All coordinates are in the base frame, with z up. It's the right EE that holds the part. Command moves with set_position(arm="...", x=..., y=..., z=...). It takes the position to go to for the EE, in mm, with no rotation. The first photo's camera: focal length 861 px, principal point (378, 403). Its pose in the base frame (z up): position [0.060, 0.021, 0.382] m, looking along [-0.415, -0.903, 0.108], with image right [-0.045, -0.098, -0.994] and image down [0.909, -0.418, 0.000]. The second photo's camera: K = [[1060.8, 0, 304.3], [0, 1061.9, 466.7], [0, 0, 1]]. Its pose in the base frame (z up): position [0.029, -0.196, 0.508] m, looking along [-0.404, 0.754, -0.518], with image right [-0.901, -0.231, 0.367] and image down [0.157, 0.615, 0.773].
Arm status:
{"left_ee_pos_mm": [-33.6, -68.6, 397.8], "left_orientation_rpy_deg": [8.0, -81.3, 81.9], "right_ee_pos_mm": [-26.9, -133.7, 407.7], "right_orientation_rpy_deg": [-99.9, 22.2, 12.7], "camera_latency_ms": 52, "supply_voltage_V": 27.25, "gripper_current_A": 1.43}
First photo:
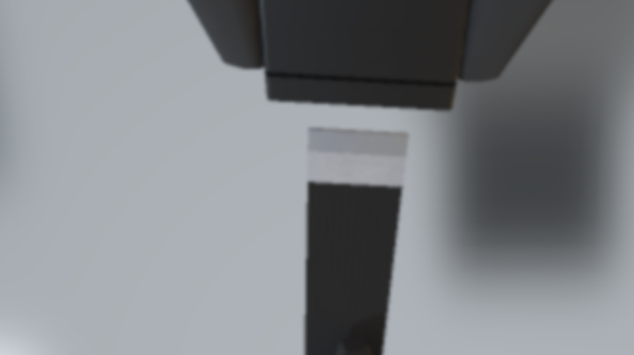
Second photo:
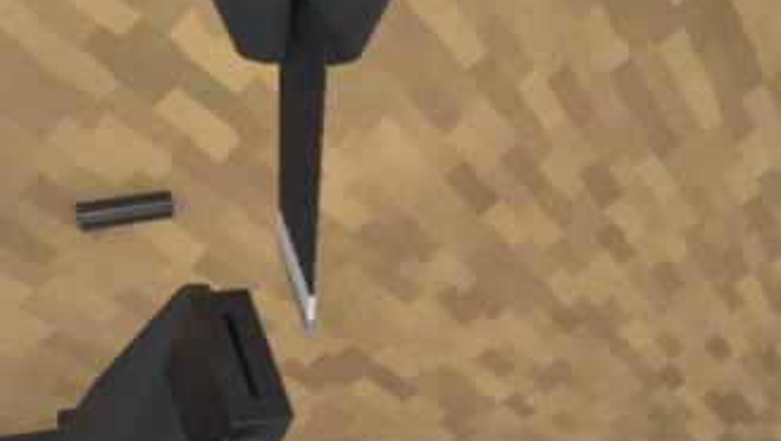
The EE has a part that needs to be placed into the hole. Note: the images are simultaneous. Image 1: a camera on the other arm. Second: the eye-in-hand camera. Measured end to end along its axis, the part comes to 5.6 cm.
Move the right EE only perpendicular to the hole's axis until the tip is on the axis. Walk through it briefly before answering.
Now at [-26.9, -133.7, 407.7]
Move by [4.7, 0.0, -0.1]
x: -26.9 + 4.7 = -22.2
y: -133.7 + 0.0 = -133.7
z: 407.7 - 0.1 = 407.6
So: set_position(arm="right", x=-22.2, y=-133.7, z=407.6)
